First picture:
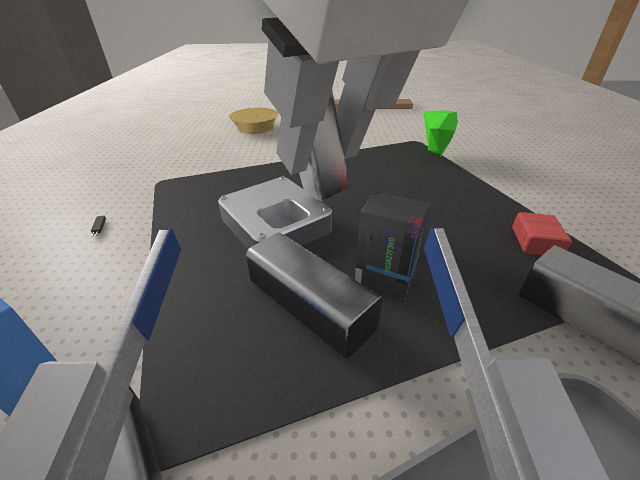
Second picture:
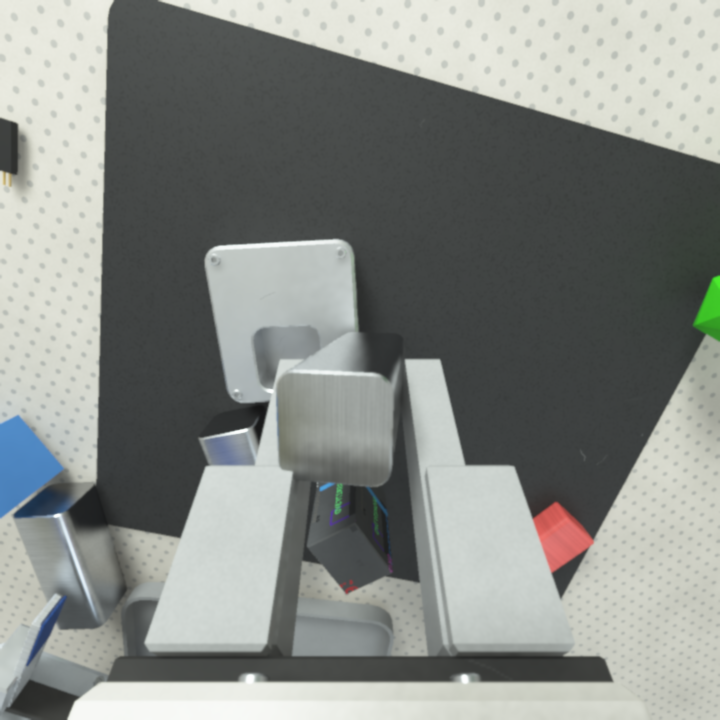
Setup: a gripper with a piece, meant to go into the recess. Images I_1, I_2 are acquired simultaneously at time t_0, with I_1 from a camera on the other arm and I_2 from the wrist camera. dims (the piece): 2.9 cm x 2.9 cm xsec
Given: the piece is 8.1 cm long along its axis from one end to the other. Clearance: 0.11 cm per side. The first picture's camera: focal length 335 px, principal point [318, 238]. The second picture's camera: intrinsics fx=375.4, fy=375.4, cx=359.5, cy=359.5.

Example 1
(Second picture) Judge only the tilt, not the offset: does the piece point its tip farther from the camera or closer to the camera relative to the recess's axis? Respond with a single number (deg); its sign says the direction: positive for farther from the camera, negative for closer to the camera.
5.1

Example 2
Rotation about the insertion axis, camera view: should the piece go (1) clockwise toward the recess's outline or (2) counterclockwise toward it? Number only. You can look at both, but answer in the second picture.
2
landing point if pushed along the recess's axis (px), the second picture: [371, 358]
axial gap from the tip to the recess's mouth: 8 mm
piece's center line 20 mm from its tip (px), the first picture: [321, 165]
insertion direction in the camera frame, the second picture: [0.00, -0.31, 0.95]
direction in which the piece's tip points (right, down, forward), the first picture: [0.21, 0.79, 0.57]
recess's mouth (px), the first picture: [282, 212]
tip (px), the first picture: [326, 188]

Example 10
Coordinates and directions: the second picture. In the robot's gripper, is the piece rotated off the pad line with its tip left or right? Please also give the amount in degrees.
8.7° right
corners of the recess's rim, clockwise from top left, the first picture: [254, 210], [289, 198], [311, 215], [275, 229]
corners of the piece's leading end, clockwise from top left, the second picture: [342, 332], [404, 334], [402, 395], [342, 392]

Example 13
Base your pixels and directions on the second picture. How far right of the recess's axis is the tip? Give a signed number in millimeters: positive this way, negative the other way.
38
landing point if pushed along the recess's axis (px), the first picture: [326, 197]

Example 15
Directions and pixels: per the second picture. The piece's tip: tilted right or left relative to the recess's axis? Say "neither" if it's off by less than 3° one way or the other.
right
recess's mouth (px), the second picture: [288, 359]
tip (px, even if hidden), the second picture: [372, 364]
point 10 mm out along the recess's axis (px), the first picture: [281, 201]
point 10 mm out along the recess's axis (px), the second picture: [284, 366]

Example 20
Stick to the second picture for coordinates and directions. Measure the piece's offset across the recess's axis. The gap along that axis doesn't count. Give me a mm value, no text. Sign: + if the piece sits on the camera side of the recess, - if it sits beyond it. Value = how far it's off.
10

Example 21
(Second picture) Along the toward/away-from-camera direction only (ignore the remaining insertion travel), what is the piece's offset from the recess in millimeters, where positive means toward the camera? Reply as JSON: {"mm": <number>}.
{"mm": 10}
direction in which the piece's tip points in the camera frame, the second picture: [0.15, -0.19, 0.97]
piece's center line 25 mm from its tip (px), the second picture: [364, 377]

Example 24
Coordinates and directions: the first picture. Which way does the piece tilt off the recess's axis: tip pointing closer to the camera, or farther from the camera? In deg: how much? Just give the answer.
2.0° closer

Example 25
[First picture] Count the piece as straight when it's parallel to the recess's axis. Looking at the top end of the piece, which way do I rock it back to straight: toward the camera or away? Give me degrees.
Toward the camera, 2.0°

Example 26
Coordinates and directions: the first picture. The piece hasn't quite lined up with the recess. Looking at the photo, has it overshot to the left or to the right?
It has overshot to the right.

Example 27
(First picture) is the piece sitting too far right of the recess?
yes
